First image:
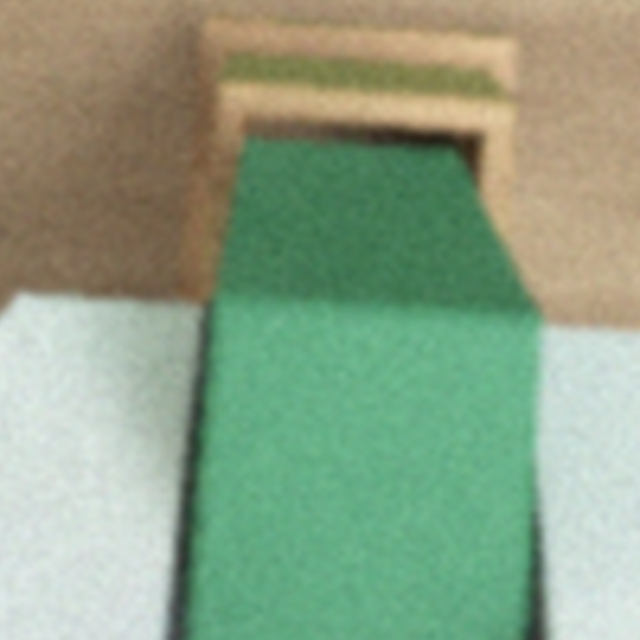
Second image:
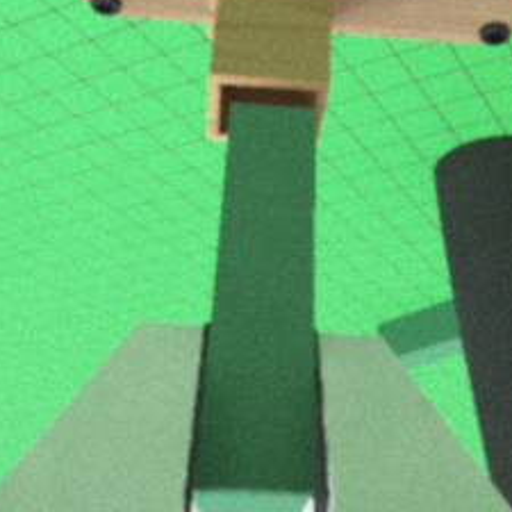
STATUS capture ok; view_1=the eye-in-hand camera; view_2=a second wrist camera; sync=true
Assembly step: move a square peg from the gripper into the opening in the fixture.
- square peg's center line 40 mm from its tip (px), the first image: (360, 432)
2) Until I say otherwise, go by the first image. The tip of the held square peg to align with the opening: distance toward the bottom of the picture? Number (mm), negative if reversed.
0
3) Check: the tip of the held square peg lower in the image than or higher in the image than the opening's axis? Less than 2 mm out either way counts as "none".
none
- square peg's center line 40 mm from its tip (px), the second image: (255, 420)
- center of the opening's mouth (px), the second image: (266, 114)
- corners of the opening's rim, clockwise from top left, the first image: (245, 116), (483, 132), (467, 391), (223, 376)
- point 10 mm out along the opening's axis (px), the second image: (262, 172)
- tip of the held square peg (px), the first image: (342, 258)
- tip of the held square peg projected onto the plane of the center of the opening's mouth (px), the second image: (271, 114)
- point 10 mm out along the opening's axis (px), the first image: (359, 284)
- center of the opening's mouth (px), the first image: (355, 252)
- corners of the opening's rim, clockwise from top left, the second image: (220, 84), (317, 91), (307, 141), (218, 135)
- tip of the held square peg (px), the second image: (270, 126)
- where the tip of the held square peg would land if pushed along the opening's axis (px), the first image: (341, 252)
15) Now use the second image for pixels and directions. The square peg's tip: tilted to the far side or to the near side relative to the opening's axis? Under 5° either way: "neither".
neither
